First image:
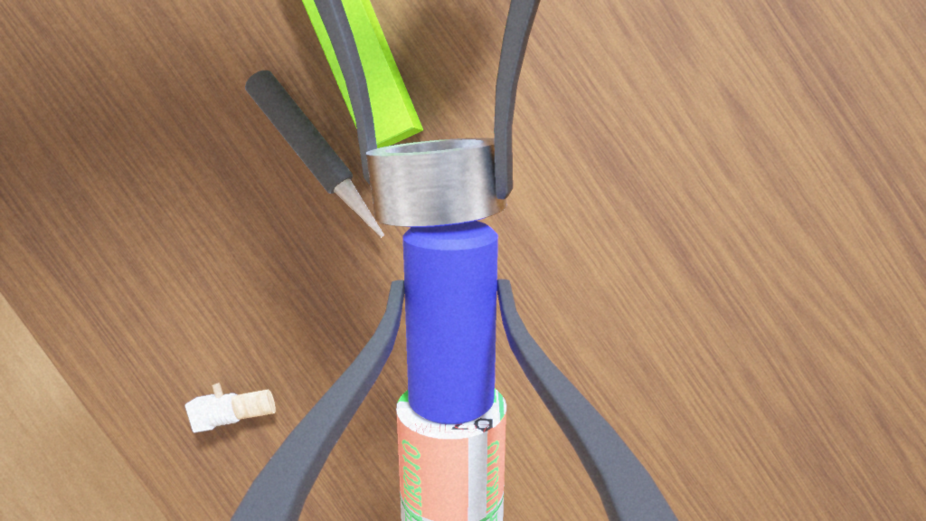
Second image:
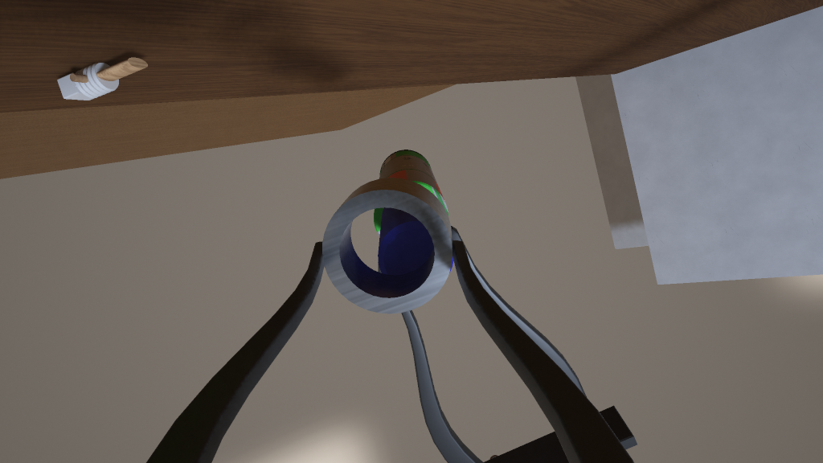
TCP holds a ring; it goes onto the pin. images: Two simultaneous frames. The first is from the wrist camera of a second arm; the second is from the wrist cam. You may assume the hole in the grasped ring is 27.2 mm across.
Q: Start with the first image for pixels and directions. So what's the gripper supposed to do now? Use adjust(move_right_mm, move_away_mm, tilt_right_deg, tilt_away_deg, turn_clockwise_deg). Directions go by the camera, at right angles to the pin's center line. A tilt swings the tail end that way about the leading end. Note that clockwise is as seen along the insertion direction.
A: adjust(2.5, -11.4, 5, -2, 0)
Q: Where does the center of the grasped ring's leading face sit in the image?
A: (441, 211)
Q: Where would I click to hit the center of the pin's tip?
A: (450, 228)
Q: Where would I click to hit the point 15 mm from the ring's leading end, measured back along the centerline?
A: (435, 157)
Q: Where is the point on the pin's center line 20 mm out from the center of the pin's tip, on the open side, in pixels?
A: (449, 151)
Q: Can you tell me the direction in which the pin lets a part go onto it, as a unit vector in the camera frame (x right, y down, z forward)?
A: [0.00, 0.95, 0.32]
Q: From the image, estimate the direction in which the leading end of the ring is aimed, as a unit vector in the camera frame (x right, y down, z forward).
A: [0.09, 0.95, 0.29]
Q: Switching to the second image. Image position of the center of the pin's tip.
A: (416, 259)
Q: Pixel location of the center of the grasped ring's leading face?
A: (393, 235)
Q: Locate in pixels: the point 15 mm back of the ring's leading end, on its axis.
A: (388, 250)
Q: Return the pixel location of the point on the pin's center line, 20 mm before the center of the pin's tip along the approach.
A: (419, 282)
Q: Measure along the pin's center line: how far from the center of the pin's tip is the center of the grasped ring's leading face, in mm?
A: 1.9 mm
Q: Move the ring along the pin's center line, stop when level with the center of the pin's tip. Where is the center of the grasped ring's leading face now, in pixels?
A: (393, 233)
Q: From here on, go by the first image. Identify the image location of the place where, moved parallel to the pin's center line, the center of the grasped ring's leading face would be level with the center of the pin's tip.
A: (441, 217)
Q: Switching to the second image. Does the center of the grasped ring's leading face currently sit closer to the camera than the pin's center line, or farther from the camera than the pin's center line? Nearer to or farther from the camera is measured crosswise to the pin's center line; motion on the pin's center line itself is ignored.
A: closer
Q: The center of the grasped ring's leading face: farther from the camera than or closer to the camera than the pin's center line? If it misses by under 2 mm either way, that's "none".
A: closer
